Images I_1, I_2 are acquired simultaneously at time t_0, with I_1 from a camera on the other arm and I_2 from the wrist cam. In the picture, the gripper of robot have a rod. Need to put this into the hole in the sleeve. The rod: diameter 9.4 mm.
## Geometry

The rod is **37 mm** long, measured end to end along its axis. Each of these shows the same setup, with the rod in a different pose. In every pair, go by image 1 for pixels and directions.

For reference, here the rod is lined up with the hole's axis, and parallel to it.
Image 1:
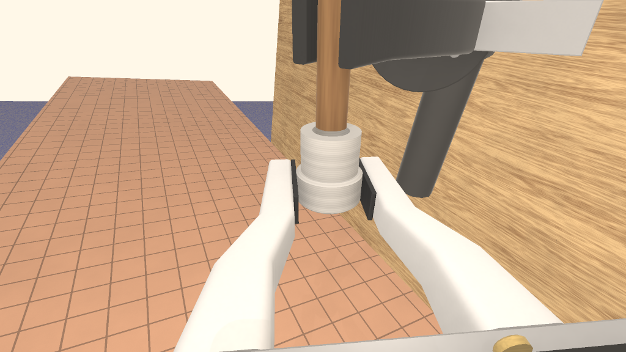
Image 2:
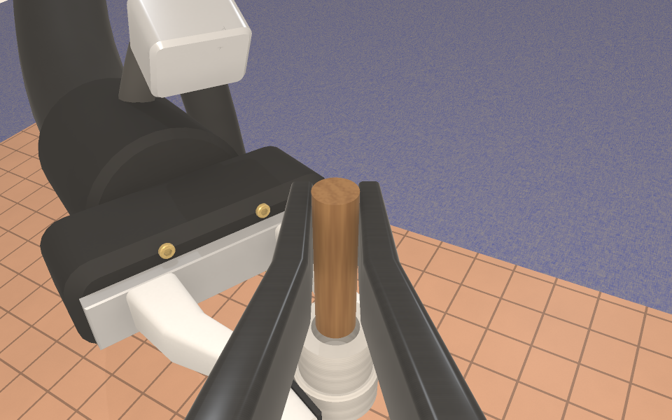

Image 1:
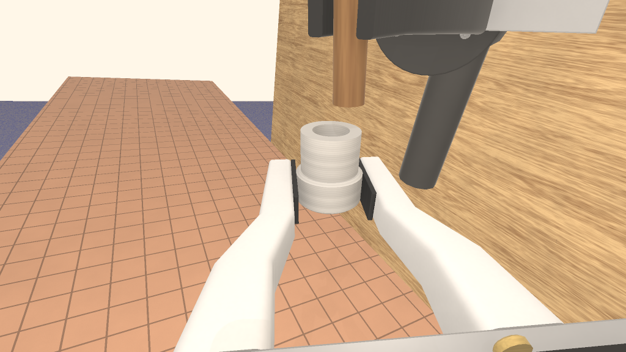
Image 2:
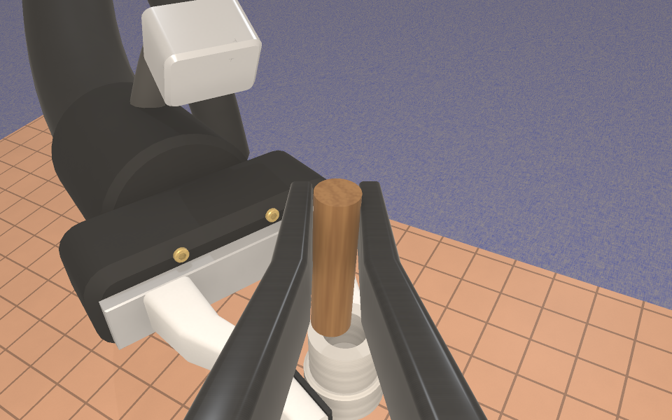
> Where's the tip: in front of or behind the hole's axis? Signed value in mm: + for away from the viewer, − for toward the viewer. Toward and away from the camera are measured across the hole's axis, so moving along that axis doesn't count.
2
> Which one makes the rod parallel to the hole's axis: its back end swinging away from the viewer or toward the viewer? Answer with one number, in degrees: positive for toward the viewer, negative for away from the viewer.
1
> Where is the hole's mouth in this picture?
(331, 130)
